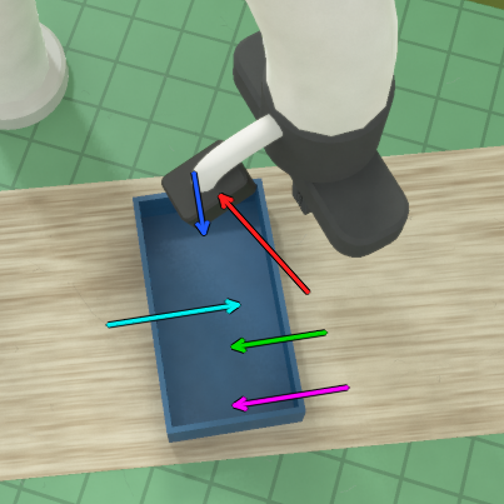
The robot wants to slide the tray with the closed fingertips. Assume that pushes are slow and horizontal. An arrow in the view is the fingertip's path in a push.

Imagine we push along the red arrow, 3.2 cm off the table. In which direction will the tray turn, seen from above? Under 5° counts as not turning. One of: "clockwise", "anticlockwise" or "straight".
anticlockwise
